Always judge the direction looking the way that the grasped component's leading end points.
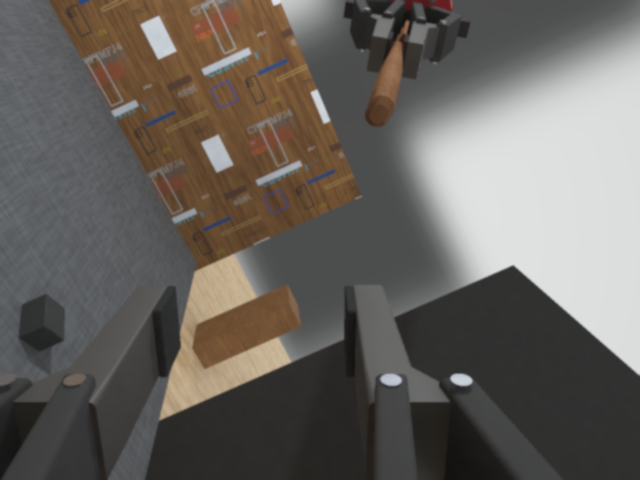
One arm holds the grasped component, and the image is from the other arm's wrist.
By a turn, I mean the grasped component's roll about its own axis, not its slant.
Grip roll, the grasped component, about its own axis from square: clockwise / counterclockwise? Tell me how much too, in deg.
20 degrees counterclockwise
